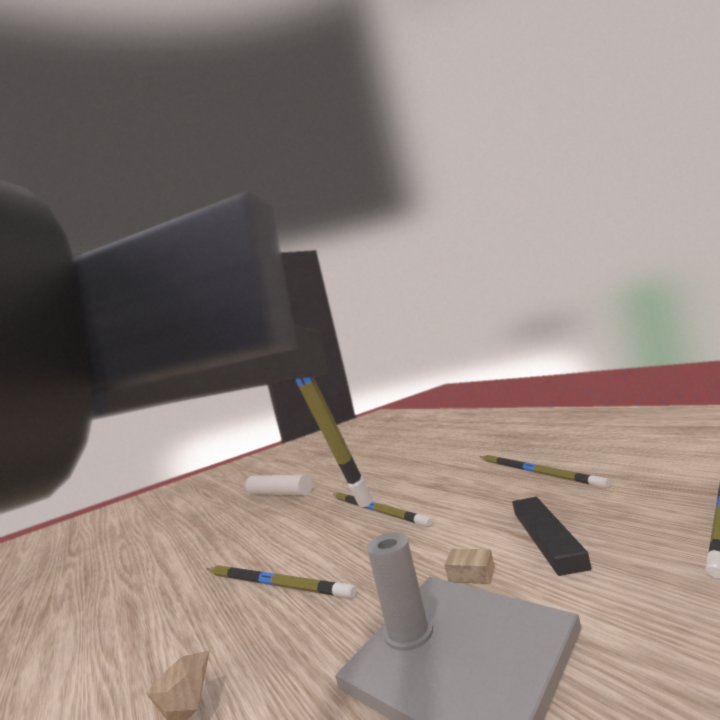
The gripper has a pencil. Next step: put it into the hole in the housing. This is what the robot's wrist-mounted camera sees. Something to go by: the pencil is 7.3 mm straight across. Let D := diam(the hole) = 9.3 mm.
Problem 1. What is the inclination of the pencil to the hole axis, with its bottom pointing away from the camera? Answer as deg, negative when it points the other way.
15
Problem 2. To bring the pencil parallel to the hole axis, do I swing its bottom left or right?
Left
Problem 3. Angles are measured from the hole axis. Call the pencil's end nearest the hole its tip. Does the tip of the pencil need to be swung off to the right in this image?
No.
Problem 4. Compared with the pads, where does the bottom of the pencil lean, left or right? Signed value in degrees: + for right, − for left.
6
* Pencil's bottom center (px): (366, 503)
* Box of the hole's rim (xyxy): [377, 537, 396, 548]
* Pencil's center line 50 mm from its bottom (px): (321, 413)
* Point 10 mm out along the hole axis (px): (382, 522)
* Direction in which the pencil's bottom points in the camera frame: [0.39, 0.87, 0.29]
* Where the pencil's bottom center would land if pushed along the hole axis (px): (376, 544)
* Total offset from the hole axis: 5.3 mm
